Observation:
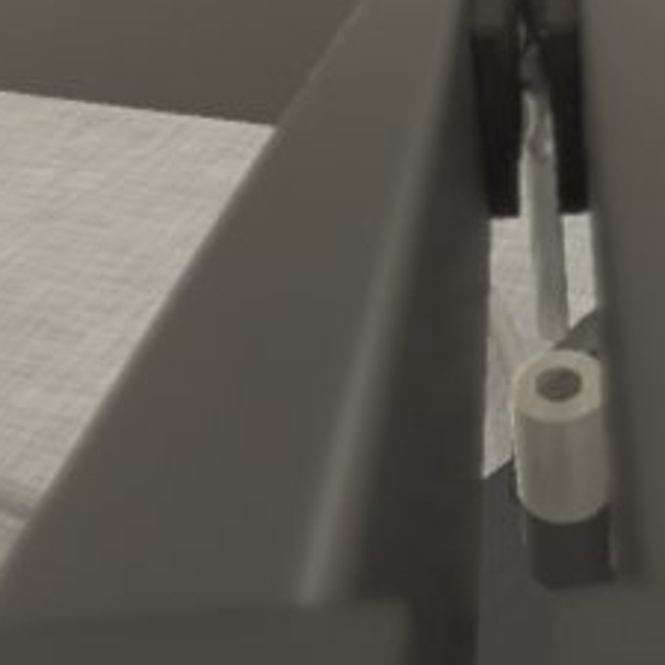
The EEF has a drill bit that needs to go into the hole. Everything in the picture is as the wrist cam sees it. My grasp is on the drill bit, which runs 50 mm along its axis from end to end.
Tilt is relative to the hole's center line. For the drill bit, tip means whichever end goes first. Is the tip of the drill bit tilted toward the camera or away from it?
away
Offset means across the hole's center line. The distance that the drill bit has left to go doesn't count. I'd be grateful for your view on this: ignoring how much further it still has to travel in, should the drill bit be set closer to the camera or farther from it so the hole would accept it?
closer
